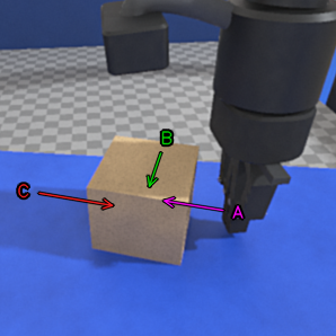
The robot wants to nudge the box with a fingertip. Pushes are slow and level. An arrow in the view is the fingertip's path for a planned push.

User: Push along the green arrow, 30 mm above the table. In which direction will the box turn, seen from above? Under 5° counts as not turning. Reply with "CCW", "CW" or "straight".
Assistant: straight
